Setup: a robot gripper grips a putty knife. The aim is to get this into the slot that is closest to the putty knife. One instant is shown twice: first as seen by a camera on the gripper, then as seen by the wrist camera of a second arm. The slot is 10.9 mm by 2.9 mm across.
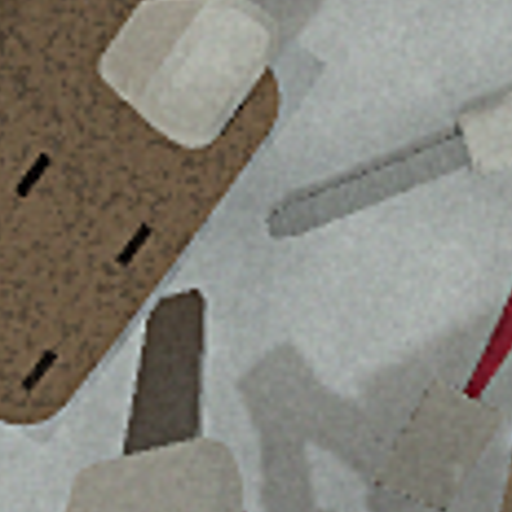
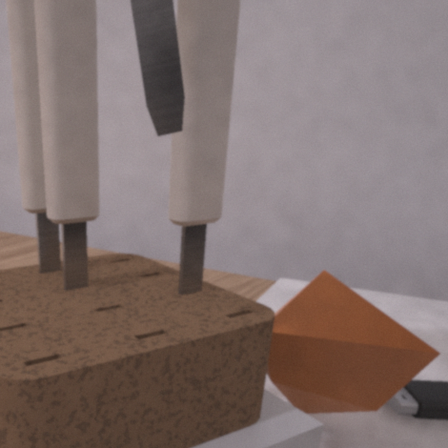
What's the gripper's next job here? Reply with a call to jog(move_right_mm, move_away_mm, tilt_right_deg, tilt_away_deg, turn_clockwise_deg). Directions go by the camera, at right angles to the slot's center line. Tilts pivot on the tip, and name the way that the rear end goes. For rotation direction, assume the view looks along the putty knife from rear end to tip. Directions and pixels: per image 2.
jog(-3.4, -2.0, 11, 2, -36)
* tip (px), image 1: (179, 295)
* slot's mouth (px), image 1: (134, 245)
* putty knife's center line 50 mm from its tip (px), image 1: (165, 418)
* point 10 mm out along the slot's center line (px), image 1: (138, 254)
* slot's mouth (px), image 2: (150, 334)
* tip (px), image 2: (169, 133)
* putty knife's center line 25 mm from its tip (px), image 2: (155, 27)
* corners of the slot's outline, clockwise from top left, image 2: (134, 336), (162, 329), (167, 332), (138, 339)
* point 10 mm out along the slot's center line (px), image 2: (151, 305)
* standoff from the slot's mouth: 59.0 mm
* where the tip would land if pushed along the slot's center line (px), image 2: (161, 332)
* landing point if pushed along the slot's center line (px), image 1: (145, 232)
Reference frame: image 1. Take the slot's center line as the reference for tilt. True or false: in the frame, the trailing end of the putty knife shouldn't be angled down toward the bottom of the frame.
True
